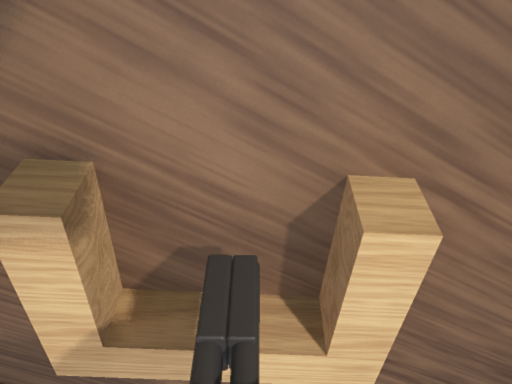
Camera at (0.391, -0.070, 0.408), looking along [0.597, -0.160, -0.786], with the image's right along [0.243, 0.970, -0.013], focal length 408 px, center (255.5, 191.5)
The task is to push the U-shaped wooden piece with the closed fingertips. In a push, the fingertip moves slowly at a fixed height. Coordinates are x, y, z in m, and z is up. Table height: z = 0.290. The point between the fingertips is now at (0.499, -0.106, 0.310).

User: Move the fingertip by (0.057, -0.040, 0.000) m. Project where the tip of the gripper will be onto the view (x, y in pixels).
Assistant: (184, 365)

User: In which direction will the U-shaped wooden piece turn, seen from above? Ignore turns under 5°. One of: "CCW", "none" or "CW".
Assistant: none

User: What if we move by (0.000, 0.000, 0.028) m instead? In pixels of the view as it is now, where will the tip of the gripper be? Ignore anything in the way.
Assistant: (228, 341)
